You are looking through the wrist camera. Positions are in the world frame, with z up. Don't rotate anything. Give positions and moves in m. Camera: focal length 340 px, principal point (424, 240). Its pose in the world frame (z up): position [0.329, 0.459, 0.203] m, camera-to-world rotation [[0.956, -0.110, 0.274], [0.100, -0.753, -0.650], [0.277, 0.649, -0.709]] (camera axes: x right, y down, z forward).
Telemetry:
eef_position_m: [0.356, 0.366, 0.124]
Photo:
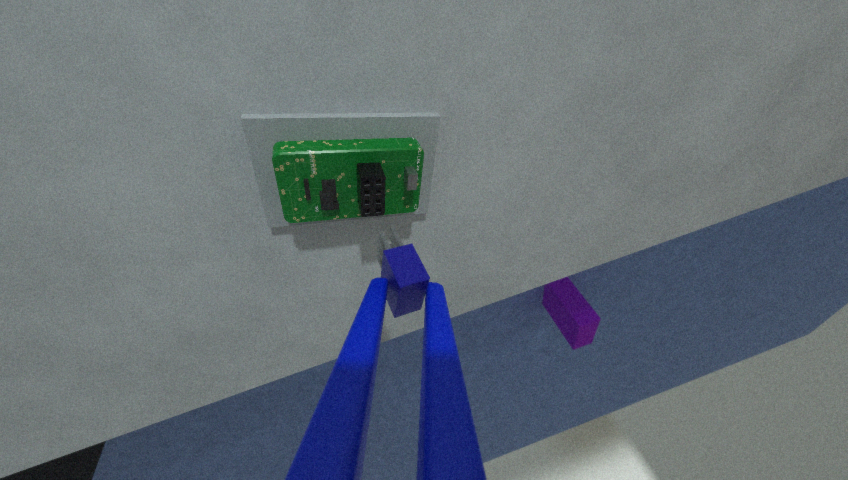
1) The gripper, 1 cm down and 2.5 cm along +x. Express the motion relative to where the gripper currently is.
[0.025, 0.000, -0.010]
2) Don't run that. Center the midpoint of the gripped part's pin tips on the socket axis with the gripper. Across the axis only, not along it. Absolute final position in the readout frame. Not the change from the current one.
[0.356, 0.370, 0.124]
